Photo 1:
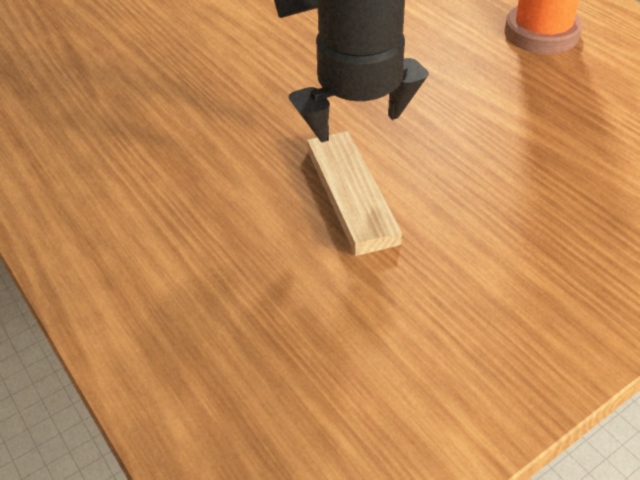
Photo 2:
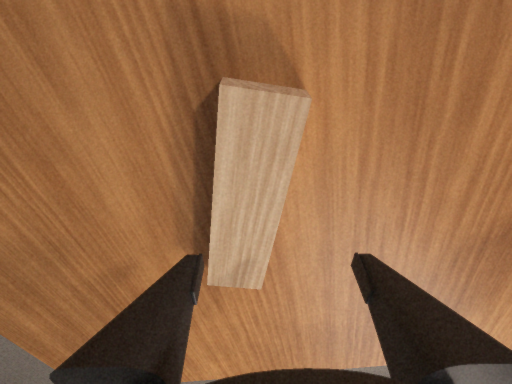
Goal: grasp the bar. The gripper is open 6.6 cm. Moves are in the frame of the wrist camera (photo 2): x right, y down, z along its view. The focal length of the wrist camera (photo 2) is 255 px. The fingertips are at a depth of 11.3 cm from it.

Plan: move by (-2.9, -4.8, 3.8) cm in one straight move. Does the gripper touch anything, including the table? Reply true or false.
true

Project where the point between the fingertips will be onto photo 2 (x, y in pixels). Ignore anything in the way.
(222, 160)

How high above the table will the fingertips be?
0.6 cm

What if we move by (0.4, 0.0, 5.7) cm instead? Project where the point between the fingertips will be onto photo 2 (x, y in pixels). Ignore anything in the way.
(275, 236)

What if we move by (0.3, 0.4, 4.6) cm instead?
(277, 245)

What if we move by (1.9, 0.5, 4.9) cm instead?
(302, 247)

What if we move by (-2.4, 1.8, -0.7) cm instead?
(221, 306)

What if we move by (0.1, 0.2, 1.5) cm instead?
(277, 255)

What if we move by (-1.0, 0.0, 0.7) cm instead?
(254, 255)

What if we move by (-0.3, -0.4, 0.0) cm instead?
(270, 250)
